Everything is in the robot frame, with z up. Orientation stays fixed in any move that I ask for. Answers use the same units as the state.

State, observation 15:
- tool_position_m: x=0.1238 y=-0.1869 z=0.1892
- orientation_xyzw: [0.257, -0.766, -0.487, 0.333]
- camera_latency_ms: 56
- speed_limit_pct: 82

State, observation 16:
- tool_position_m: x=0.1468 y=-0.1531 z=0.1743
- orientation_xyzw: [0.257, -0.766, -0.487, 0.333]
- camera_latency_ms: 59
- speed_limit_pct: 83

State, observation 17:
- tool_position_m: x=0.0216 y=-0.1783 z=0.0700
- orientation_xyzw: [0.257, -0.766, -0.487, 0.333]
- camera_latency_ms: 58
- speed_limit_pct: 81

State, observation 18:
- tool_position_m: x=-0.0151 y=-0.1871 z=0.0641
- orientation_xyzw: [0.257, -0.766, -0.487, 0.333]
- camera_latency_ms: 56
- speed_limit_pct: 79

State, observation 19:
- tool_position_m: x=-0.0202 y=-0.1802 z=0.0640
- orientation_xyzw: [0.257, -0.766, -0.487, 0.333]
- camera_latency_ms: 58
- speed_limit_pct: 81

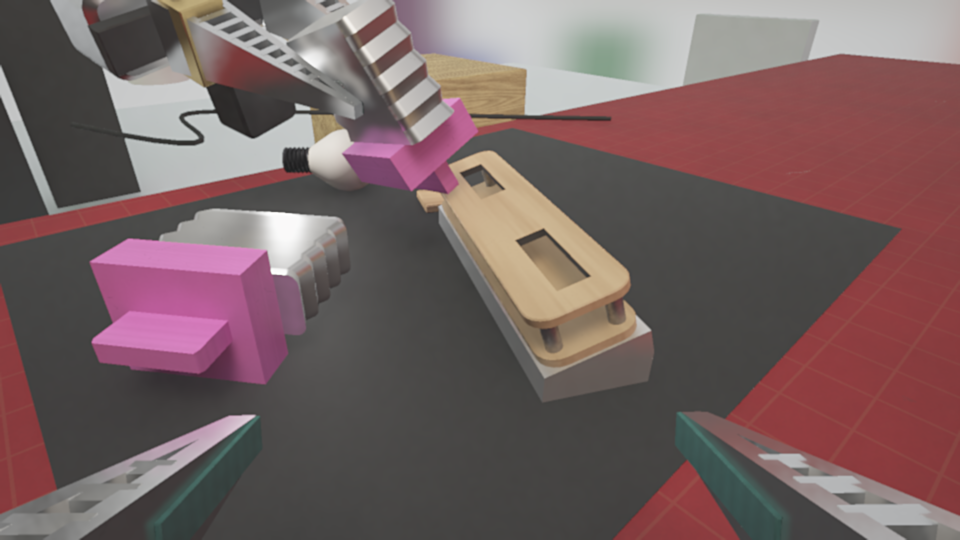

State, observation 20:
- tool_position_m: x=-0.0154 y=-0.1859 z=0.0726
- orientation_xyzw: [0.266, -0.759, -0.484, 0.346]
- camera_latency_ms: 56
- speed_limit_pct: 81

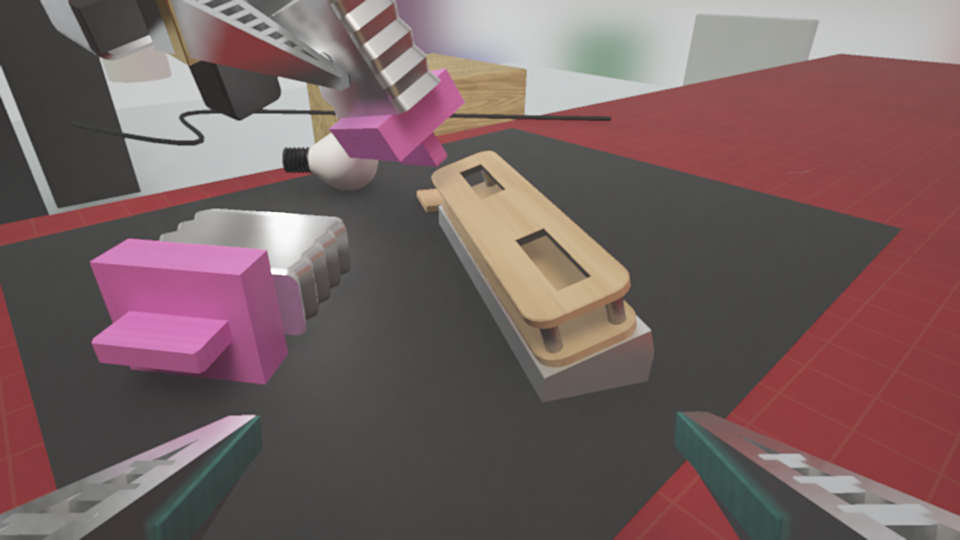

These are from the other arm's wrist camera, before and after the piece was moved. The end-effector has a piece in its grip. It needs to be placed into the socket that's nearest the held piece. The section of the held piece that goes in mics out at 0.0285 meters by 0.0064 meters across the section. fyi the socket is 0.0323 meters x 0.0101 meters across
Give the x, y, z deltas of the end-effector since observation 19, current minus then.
x=0.0048 y=-0.0057 z=0.0086
